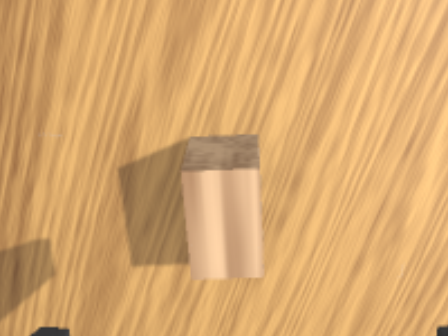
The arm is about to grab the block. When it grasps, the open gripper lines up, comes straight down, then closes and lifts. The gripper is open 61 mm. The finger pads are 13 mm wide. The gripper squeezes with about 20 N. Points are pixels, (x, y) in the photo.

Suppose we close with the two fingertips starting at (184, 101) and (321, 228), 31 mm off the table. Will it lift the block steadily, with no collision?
No
